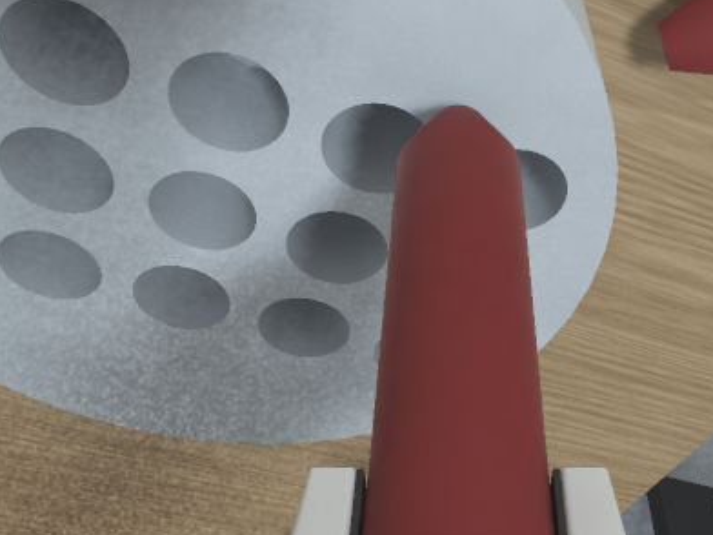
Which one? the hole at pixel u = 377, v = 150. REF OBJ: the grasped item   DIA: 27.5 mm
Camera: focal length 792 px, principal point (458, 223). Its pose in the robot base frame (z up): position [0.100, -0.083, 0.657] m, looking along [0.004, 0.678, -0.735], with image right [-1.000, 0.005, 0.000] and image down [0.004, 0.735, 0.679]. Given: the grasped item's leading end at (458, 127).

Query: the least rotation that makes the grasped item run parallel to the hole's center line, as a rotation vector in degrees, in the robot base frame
[0, 0, 0]
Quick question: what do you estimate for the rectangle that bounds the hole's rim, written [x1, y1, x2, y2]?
[321, 103, 434, 193]
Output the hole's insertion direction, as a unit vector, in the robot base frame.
[0.00, 0.00, -1.00]
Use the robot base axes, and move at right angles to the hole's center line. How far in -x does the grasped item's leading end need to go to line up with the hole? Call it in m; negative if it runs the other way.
-0.0198
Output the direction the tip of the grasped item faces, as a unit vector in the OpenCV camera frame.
[0.00, -0.68, 0.73]
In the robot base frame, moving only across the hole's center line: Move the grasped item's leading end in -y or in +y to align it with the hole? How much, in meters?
+y, 0.0082 m
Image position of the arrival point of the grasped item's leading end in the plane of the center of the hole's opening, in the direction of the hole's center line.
(458, 122)
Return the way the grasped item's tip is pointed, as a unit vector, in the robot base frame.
[0.00, 0.00, -1.00]
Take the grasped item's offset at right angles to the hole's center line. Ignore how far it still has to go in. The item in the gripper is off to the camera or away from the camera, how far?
To the camera, 10.0 mm.
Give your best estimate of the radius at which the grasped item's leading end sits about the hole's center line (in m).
0.0214 m
